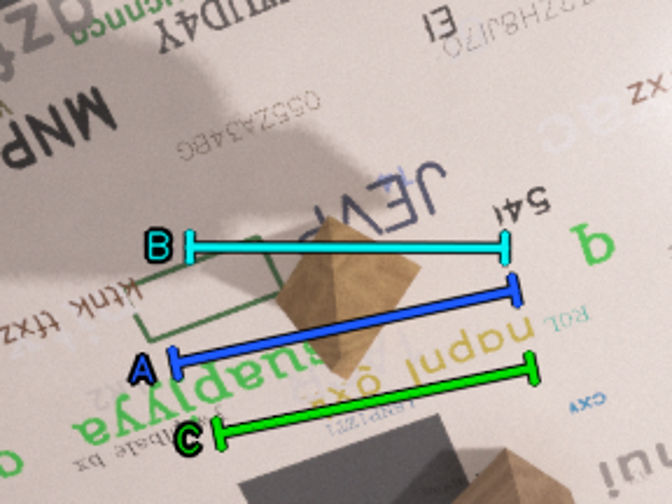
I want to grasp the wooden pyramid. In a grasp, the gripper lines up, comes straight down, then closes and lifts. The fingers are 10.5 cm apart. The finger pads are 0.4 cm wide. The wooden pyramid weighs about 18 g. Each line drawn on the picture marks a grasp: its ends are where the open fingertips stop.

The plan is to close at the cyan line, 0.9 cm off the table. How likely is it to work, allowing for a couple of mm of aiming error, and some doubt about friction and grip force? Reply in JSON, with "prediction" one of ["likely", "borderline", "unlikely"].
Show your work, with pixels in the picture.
Open fingertips: (189, 247) and (505, 248)
Way in: clear.
The fingers overlap it by 1.5 cm from their tips.
They meet a corner or a slope.
That's too steep for friction to hold.
Answer: {"prediction": "unlikely"}
